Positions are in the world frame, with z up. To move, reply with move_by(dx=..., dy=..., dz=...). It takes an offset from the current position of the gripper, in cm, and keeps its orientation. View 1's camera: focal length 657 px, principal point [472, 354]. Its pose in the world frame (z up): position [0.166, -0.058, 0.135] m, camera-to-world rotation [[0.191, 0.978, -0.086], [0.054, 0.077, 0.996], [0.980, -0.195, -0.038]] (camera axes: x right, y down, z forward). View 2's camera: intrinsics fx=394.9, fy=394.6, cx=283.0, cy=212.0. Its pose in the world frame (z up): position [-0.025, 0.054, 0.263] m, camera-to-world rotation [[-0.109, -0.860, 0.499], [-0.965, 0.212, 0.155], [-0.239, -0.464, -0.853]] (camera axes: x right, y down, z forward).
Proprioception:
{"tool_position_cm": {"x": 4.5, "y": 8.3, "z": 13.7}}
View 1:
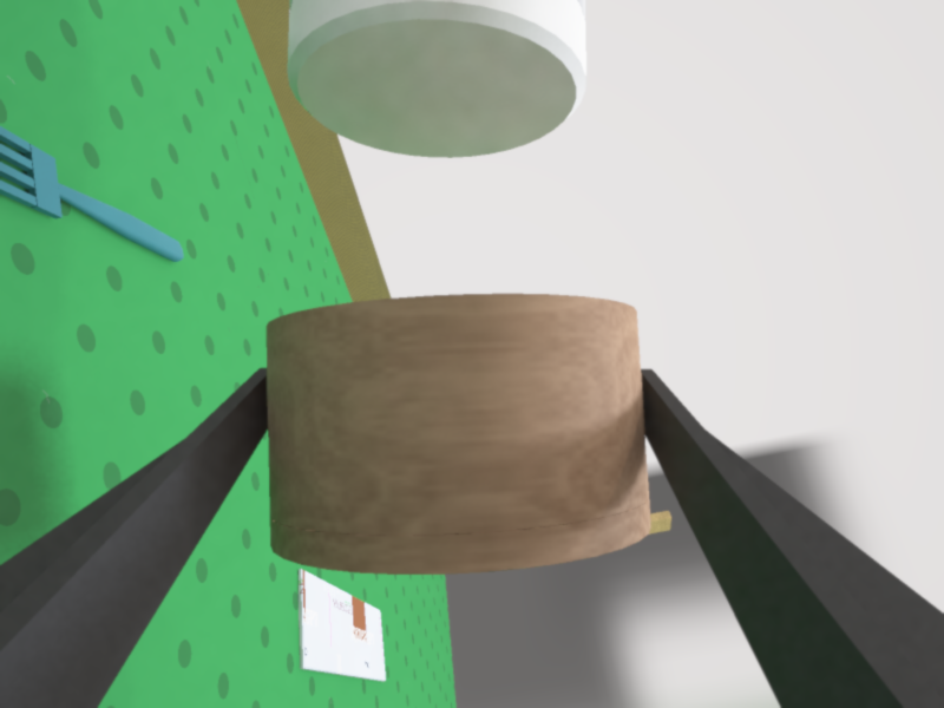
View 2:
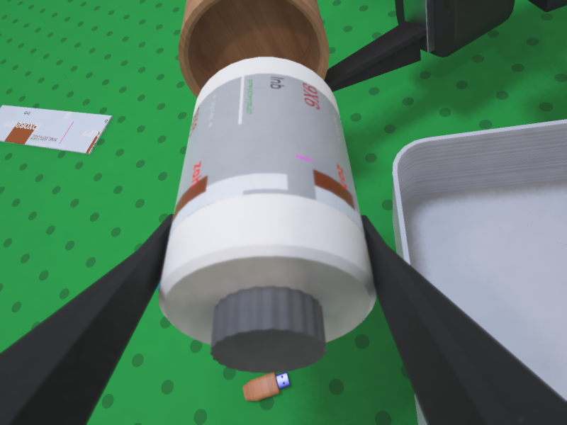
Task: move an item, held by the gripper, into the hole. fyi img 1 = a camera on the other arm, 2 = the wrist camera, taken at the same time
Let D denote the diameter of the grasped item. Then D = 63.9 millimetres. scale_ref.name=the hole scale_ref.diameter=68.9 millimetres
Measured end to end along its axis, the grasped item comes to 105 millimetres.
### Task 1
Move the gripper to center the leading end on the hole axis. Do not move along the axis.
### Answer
move_by(dx=0.0, dy=0.4, dz=0.1)
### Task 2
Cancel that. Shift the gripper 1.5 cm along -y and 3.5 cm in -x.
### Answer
move_by(dx=-3.5, dy=-1.5, dz=0.0)
